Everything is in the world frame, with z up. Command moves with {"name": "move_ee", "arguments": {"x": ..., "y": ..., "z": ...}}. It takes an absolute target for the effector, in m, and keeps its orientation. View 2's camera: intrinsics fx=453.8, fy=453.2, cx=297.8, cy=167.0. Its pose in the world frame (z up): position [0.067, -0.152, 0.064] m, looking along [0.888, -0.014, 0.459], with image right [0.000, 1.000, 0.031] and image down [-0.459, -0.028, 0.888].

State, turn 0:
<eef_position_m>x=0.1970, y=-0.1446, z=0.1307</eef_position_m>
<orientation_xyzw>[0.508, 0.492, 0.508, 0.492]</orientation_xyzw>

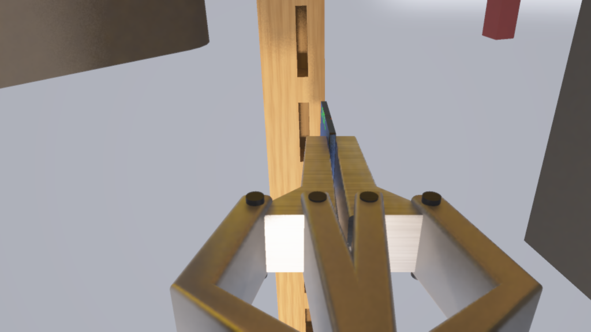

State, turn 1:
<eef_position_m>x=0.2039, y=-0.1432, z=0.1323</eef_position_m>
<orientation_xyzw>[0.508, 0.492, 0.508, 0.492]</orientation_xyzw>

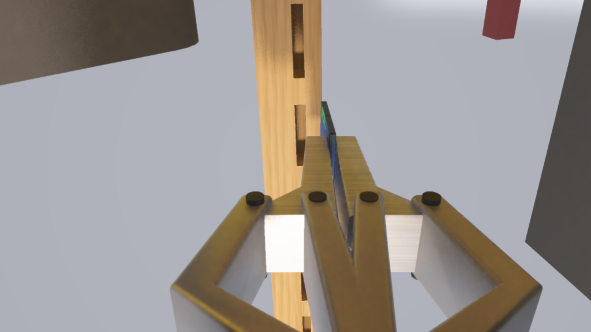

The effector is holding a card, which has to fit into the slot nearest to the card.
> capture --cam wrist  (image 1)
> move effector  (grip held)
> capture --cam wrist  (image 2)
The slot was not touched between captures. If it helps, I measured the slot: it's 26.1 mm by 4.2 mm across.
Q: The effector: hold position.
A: {"name": "move_ee", "arguments": {"x": 0.2039, "y": -0.1432, "z": 0.1323}}

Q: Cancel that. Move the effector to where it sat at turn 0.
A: {"name": "move_ee", "arguments": {"x": 0.1970, "y": -0.1446, "z": 0.1307}}

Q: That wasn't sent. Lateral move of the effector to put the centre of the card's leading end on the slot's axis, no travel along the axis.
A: {"name": "move_ee", "arguments": {"x": 0.2039, "y": -0.1518, "z": 0.1346}}
